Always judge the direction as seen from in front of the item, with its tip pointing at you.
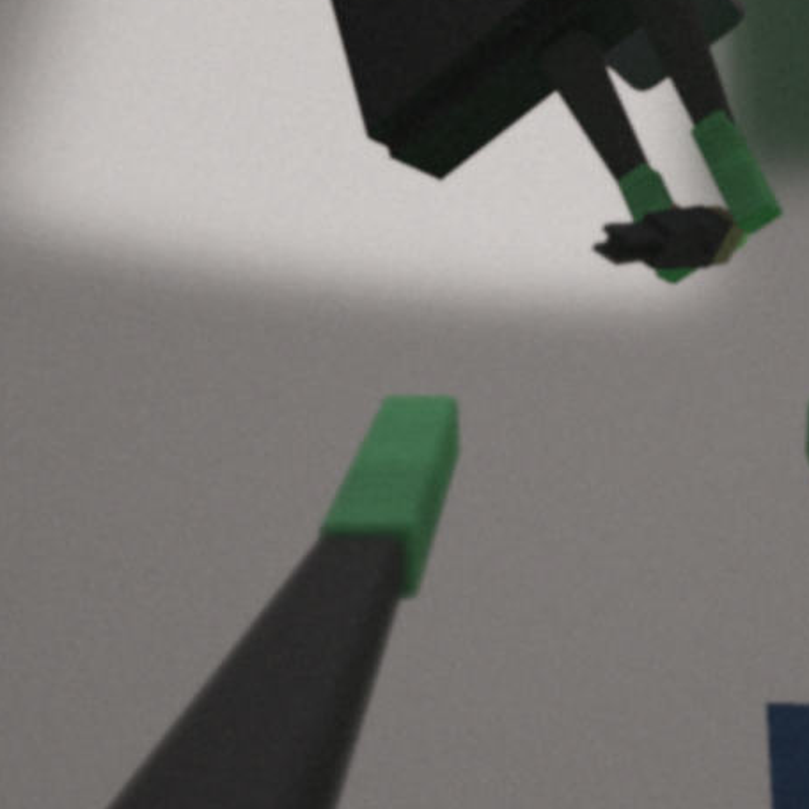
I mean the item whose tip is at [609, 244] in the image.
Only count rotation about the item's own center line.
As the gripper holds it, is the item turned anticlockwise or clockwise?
Anticlockwise
